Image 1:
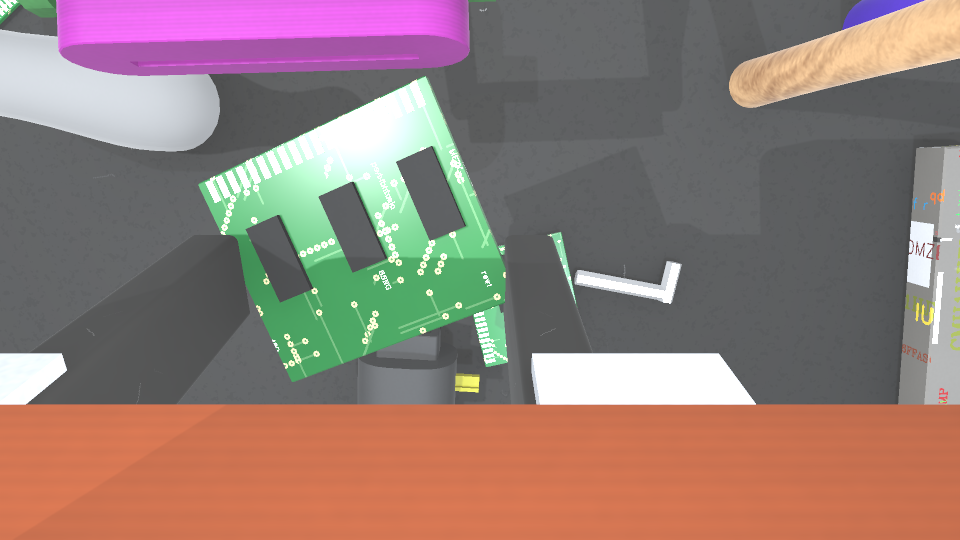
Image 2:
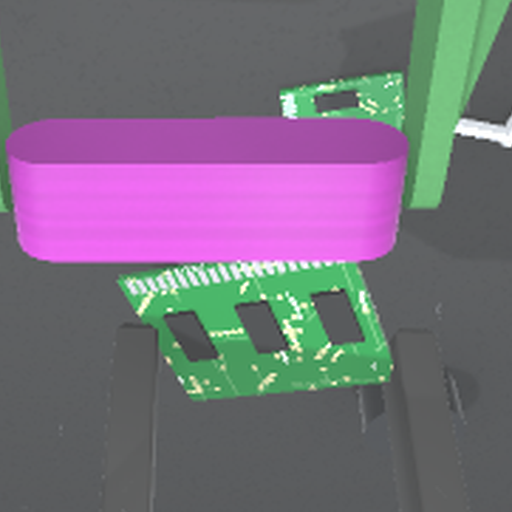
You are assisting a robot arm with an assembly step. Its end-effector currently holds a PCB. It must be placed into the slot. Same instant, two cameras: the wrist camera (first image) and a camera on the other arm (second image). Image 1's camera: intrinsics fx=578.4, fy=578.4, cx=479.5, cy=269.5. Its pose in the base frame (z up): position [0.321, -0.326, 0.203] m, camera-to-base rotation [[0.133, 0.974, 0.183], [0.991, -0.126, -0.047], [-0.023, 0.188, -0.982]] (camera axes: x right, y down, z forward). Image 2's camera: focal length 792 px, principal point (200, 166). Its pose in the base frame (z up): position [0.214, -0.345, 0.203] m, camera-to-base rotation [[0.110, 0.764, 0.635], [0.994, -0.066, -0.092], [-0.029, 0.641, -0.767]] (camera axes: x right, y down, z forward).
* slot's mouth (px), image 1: (276, 60)
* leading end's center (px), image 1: (308, 132)
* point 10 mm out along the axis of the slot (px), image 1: (278, 127)
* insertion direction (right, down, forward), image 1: [-0.03, -1.00, -0.02]
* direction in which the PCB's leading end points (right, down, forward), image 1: [-0.39, -0.91, -0.12]
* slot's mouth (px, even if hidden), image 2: (209, 229)
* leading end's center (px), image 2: (226, 260)
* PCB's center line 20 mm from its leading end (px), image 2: (264, 334)
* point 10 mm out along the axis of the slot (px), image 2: (209, 278)
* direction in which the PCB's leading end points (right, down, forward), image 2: [-0.36, -0.75, -0.55]
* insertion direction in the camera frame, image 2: [0.00, -0.86, -0.51]
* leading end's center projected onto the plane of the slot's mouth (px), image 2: (227, 212)
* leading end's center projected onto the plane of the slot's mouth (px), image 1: (306, 70)

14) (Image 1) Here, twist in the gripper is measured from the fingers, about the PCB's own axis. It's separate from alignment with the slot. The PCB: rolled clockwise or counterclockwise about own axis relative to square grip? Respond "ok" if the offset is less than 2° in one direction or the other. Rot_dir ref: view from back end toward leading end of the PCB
counterclockwise

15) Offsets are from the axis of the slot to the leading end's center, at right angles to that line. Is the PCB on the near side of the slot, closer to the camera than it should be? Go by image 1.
No

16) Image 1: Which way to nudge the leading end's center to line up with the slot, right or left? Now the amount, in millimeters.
4 mm left

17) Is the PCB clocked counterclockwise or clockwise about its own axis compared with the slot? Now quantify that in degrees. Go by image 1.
10° counterclockwise

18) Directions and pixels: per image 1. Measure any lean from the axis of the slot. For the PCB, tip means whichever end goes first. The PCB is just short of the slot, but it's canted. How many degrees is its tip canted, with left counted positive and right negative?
+22°

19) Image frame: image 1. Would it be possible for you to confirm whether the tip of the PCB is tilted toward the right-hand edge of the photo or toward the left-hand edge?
It is tilted toward the left-hand edge.

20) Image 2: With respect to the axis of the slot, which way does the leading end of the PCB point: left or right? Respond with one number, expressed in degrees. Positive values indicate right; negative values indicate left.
-21

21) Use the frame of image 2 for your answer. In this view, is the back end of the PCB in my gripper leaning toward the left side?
No

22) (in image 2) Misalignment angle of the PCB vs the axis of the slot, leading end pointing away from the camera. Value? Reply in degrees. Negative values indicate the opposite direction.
-7

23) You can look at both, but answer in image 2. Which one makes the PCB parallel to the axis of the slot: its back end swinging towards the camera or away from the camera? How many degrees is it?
7° towards
